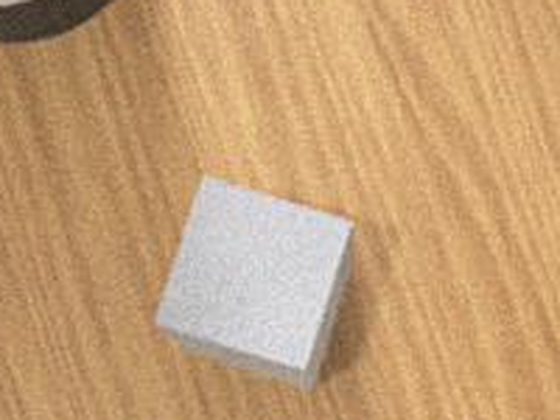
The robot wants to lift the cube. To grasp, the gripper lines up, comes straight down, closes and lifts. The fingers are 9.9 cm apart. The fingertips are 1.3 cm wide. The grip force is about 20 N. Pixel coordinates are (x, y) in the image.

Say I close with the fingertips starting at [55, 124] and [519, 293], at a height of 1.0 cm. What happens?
It's held firmly, and lifts cleanly.
